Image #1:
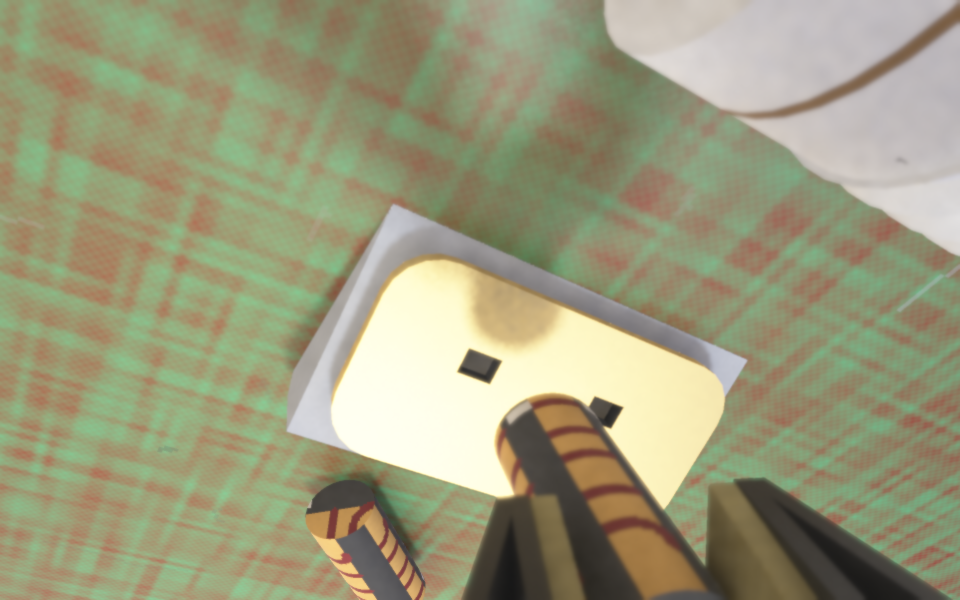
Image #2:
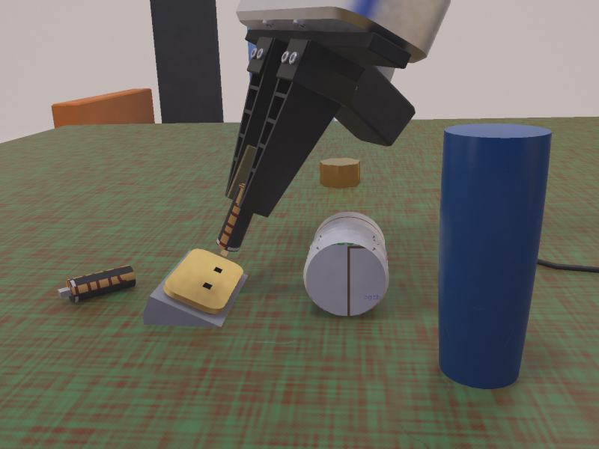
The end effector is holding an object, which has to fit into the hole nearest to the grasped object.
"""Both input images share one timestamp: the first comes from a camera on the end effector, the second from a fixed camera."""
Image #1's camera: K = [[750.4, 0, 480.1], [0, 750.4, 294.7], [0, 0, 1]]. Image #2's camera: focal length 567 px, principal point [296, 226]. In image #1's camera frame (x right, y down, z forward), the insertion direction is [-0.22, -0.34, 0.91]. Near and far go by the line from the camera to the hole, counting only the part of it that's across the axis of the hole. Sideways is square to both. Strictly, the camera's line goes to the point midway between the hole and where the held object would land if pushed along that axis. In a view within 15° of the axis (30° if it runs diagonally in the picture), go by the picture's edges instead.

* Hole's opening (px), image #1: [479, 366]
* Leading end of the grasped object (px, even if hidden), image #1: [535, 418]
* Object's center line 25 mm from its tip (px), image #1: [619, 562]
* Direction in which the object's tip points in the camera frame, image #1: [-0.22, -0.34, 0.91]
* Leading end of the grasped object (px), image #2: [224, 253]
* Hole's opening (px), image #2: [218, 270]
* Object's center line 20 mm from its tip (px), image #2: [239, 217]
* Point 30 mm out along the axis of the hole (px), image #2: [239, 216]
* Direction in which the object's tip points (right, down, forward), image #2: [-0.38, 0.87, 0.32]
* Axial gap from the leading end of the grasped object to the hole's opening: 0.011 m
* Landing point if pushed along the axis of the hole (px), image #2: [216, 273]
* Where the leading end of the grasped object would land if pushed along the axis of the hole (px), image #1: [510, 375]

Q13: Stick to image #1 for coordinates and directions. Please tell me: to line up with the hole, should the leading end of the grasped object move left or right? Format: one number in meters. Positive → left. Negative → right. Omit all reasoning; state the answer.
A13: 0.003

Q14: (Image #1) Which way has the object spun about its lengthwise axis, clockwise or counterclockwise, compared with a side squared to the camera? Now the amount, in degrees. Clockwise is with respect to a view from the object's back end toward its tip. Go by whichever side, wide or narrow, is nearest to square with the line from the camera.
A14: Counterclockwise, 35.1 degrees

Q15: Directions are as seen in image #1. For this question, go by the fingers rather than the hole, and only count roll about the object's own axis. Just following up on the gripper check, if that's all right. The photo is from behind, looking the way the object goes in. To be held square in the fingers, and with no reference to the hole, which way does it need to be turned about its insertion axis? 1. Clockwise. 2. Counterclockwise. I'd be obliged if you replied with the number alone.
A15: 2

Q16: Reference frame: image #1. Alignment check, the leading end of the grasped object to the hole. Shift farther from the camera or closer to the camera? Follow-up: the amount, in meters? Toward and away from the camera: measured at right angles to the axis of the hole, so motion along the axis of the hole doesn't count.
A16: Closer, 0.003 m

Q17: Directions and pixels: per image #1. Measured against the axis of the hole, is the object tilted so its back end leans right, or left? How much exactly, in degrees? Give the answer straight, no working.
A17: 0.0 degrees

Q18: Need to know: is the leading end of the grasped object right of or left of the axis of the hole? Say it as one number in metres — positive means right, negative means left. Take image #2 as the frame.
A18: 0.000
